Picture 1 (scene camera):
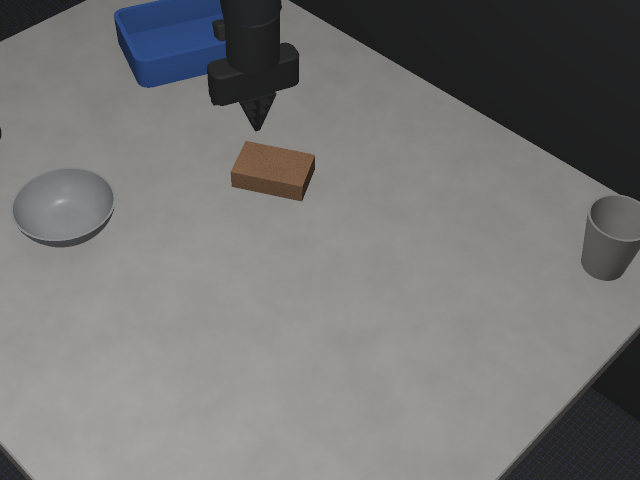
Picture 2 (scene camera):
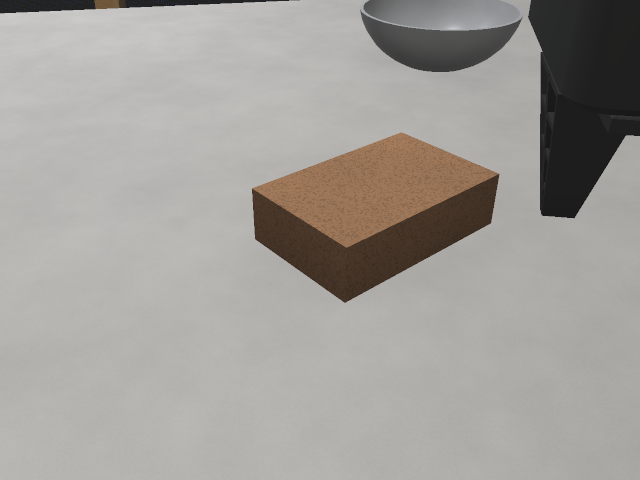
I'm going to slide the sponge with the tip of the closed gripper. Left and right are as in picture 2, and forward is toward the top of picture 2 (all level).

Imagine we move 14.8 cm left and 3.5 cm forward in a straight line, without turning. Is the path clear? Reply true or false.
false
